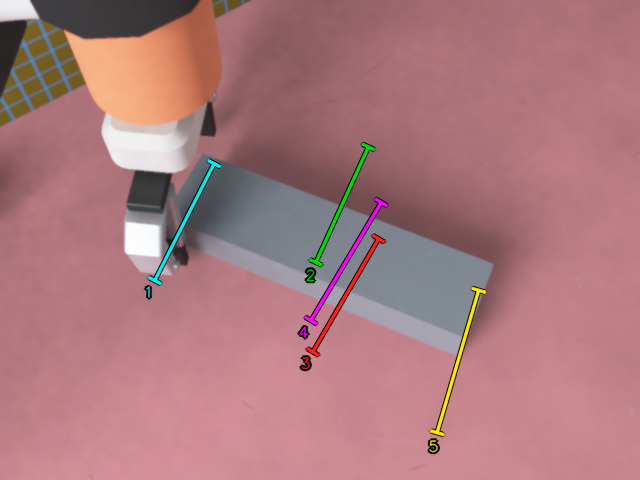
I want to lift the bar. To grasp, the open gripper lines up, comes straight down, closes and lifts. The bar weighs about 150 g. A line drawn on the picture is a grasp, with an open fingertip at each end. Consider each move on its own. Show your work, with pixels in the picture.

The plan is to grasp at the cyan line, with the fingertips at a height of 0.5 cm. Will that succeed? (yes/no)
Open fingertips: [154, 280] and [214, 163]
Way in: clear.
The fingers overlap it by 2.0 cm from their tips.
Width at the pads: 4.1 cm
Once gripped, the pads press on it head-on.
Weight: about 150 g
Center of mass: [325, 251], 7.7 cm horizontally from the middle of where it's gripped
The pads can hold that.
Answer: yes

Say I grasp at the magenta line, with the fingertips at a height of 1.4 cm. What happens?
Open fingertips: [310, 320] and [381, 202]
Way in: clear.
The fingers overlap it by 1.1 cm from their tips.
Width at the pads: 4.2 cm
Once gripped, the pads press on it about 5° from head-on.
Weight: about 150 g
Center of mass: [325, 251], 1.2 cm horizontally from the middle of where it's gripped
The pads can hold that.
Answer: It's held firmly, and lifts cleanly.
